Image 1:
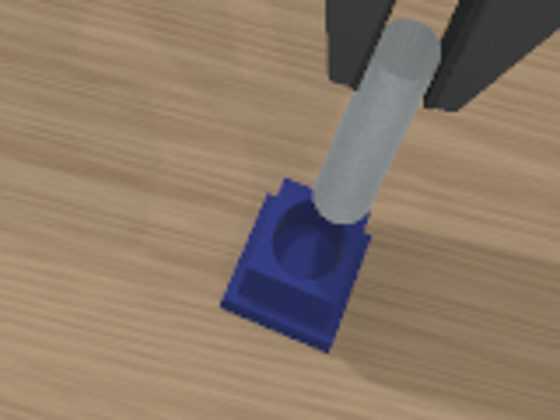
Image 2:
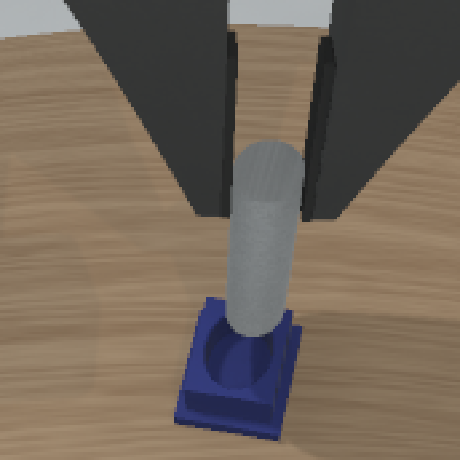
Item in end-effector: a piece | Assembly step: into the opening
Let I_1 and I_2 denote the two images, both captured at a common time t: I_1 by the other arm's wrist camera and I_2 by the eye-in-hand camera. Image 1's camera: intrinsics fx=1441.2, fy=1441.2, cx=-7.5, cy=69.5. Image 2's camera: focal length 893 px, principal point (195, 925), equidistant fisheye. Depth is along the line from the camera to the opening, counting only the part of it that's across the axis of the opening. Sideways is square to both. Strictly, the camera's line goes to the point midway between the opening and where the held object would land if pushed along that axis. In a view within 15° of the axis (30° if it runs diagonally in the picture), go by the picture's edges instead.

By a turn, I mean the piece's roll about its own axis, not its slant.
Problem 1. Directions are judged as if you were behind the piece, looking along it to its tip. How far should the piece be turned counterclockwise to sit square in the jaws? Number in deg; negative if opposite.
11.9
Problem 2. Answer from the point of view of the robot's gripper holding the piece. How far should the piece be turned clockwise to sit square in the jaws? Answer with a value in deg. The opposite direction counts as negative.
-11.9
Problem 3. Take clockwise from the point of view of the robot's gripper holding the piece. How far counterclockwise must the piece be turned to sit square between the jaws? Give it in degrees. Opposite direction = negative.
11.9
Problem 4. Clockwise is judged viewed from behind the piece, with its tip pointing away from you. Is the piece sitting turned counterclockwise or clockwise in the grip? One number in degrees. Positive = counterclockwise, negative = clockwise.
-11.9
